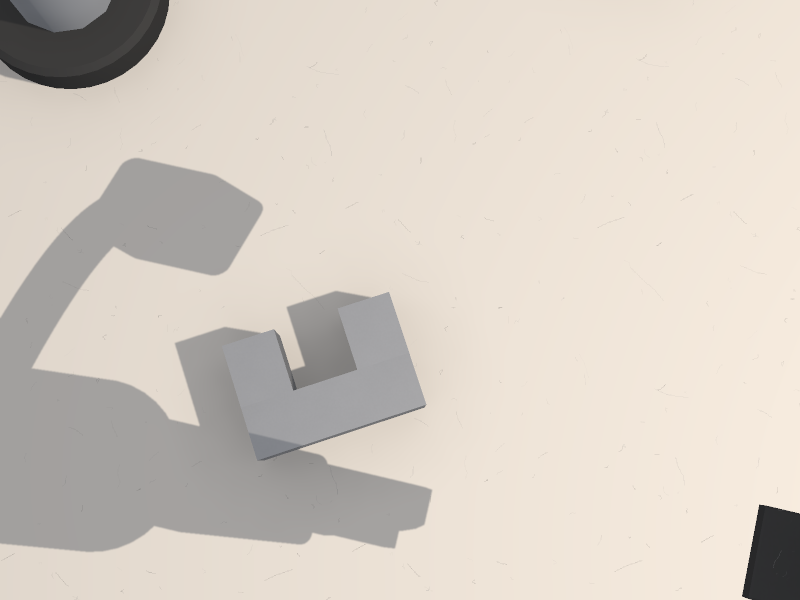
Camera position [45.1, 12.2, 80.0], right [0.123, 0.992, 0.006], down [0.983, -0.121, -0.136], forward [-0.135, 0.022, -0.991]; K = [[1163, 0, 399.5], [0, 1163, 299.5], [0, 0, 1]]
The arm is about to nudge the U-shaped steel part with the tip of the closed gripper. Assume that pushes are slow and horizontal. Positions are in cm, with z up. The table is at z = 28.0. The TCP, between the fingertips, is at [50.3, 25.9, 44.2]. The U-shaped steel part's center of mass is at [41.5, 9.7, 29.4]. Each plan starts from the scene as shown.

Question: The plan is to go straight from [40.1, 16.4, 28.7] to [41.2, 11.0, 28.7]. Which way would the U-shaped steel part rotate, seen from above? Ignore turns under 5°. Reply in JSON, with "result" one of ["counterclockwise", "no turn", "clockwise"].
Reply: {"result": "no turn"}

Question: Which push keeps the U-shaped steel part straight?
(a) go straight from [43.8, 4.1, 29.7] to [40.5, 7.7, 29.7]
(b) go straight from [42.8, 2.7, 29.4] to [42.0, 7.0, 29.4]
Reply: (b)

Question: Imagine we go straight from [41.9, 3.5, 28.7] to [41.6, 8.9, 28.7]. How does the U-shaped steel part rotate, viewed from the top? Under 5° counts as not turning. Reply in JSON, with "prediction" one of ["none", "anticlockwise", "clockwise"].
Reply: {"prediction": "none"}
